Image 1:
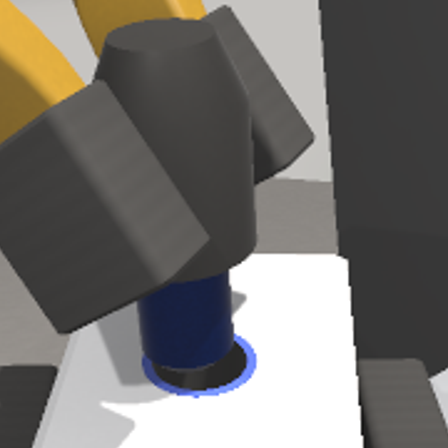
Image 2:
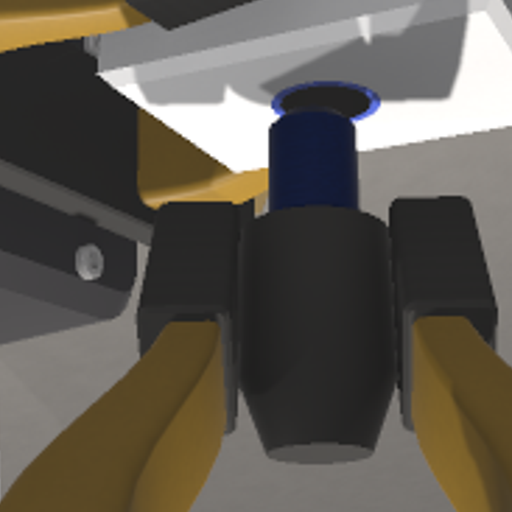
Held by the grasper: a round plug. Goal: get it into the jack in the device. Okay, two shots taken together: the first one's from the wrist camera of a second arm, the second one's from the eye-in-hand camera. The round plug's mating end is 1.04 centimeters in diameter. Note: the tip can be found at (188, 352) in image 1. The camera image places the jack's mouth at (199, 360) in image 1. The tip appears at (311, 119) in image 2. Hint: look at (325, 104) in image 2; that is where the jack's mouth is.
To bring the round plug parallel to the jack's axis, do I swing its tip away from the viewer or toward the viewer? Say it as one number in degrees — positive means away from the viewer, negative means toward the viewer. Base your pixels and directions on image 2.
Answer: -3
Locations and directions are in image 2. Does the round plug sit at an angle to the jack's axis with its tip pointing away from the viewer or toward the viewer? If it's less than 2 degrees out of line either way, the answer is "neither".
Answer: away
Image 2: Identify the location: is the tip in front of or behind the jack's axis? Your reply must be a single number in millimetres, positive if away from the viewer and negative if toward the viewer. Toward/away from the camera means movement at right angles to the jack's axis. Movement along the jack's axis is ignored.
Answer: 0
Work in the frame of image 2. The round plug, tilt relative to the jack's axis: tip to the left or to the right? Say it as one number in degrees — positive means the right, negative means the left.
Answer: 0
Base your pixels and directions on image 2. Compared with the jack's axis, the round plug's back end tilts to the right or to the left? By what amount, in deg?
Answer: 0 degrees
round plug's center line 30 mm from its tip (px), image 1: (166, 100)
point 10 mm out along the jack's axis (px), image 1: (197, 285)
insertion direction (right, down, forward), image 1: [0.04, 0.91, 0.42]
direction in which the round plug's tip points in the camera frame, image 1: [0.08, 0.92, 0.39]
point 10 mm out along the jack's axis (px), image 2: (328, 184)
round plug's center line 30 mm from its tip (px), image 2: (318, 383)
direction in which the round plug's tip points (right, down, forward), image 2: [-0.01, -0.84, 0.55]
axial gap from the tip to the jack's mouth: 2 mm
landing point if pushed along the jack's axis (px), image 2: (311, 103)
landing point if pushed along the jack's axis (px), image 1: (189, 367)
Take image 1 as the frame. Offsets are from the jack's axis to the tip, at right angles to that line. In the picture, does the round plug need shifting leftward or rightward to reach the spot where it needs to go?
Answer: It needs shifting rightward.
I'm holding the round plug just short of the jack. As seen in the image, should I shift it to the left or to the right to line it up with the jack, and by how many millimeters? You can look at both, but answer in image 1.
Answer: To the right, 1 mm
